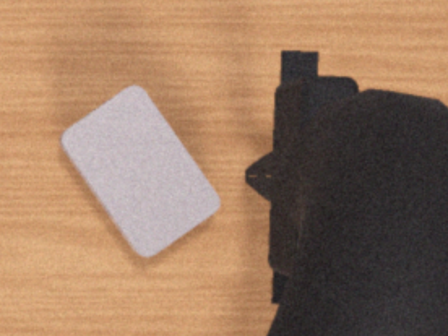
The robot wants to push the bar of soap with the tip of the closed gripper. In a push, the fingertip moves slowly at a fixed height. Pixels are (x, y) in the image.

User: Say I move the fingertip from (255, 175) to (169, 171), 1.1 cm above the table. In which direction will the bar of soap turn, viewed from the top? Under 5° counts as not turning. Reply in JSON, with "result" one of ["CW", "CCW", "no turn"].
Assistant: {"result": "CW"}
